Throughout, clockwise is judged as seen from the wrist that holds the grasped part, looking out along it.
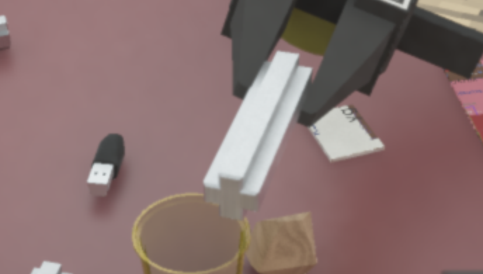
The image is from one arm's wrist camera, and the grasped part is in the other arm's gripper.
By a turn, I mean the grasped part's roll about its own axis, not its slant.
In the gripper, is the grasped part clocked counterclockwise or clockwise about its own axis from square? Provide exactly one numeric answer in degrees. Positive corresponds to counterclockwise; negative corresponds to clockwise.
-17
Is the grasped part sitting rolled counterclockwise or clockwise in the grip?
Clockwise
